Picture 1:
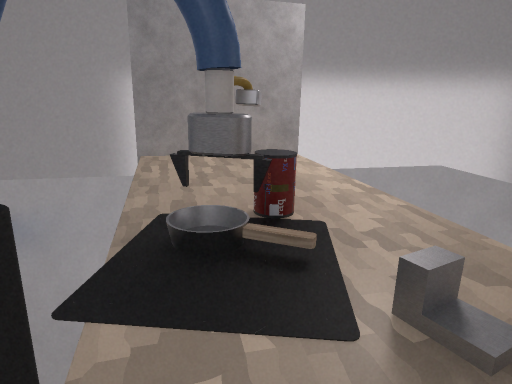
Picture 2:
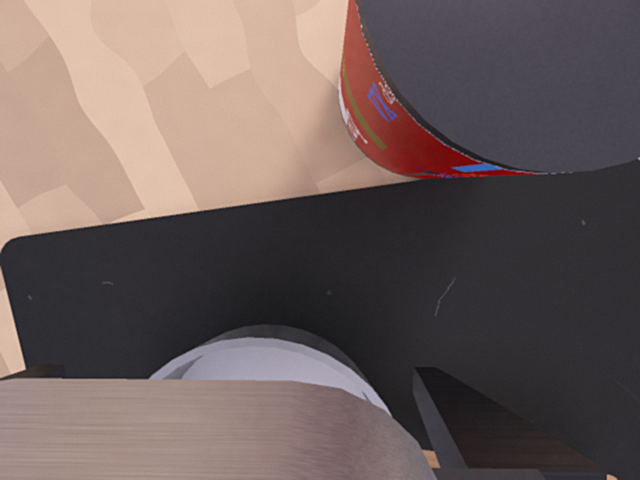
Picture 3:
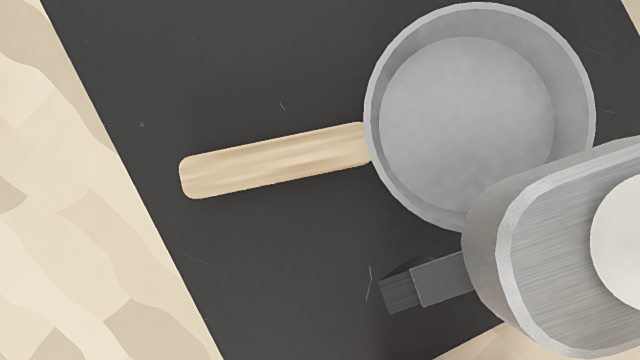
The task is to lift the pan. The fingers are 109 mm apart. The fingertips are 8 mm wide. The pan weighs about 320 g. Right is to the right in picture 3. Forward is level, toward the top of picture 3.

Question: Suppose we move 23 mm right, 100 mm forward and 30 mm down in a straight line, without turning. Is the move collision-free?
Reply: Yes
